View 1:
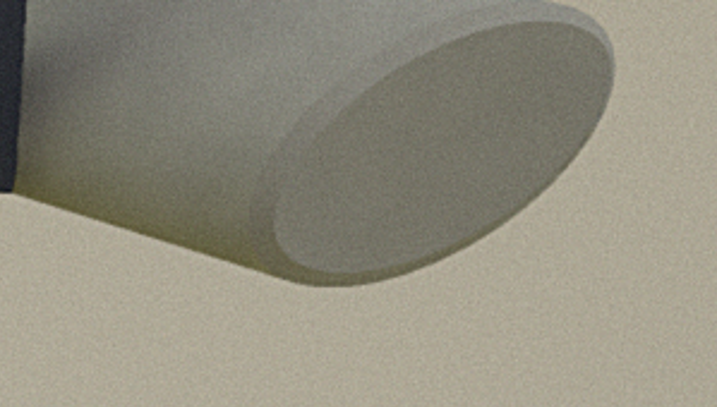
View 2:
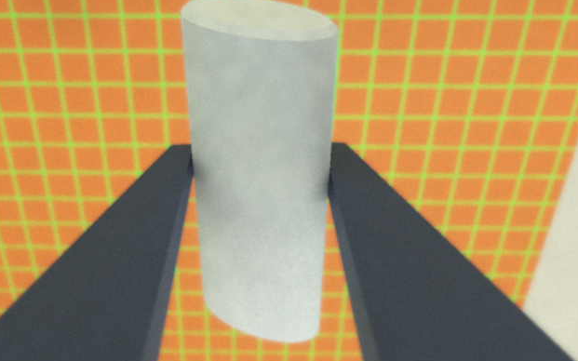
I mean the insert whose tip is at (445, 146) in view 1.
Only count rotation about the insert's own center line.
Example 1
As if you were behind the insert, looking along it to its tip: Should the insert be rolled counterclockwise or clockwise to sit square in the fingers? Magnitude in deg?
Counterclockwise, 30°

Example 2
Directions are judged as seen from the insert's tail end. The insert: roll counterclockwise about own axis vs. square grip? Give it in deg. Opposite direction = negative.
-30

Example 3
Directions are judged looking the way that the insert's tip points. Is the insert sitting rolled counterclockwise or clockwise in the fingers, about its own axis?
Clockwise
